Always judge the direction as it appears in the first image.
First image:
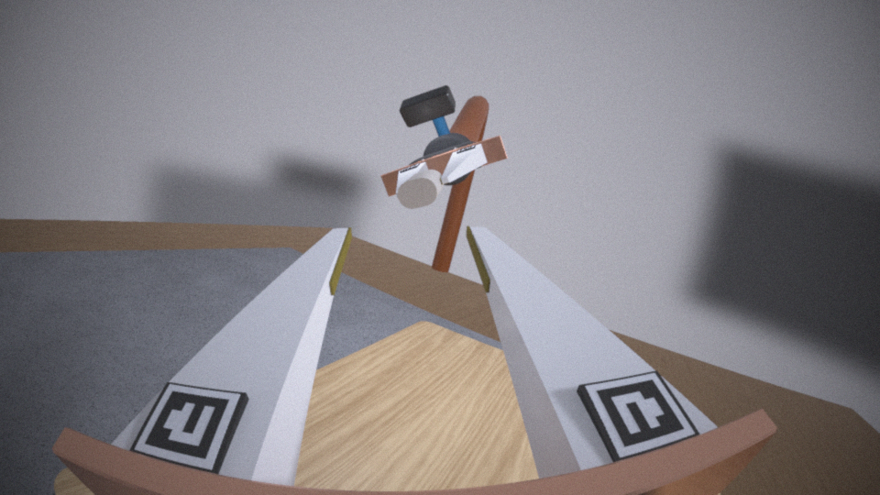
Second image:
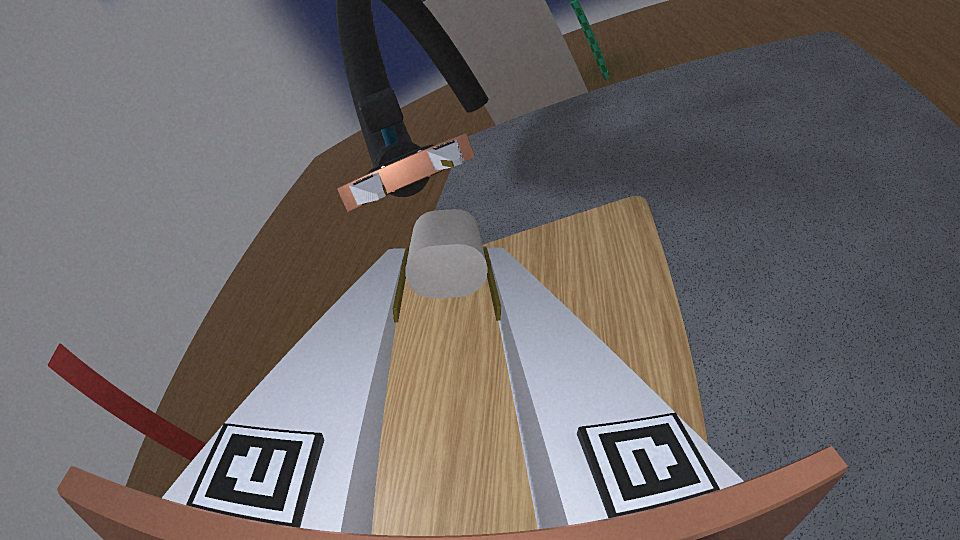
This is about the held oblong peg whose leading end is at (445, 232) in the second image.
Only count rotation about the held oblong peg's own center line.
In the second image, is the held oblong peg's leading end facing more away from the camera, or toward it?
away

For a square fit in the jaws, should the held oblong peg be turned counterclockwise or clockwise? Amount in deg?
counterclockwise, 4°
